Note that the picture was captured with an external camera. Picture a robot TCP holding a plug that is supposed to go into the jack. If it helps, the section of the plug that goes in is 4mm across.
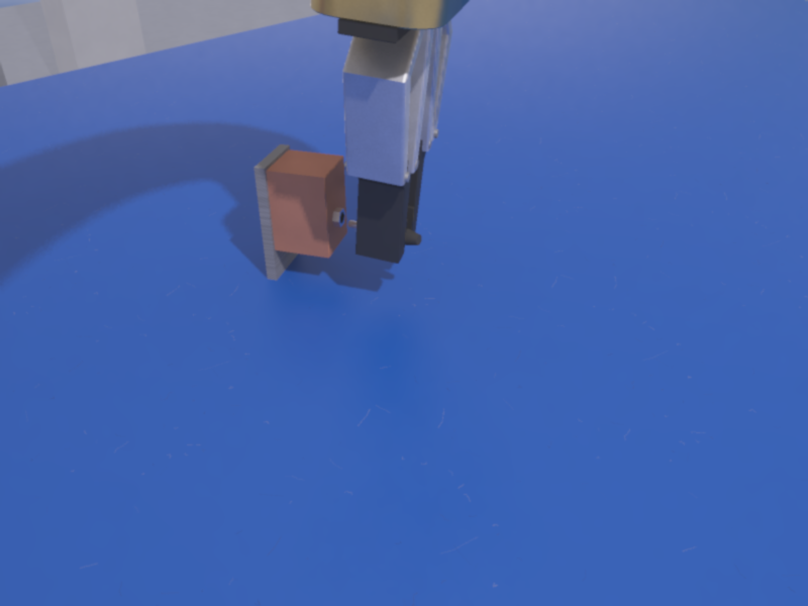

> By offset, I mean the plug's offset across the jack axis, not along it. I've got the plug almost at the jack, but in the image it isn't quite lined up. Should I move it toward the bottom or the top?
top
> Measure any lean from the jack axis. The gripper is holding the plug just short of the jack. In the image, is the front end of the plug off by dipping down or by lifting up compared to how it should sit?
up
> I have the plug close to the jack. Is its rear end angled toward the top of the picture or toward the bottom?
Bottom
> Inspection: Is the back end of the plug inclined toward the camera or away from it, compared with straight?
The back end is inclined 16° toward the camera.
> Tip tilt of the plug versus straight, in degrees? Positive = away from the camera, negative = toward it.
+16°
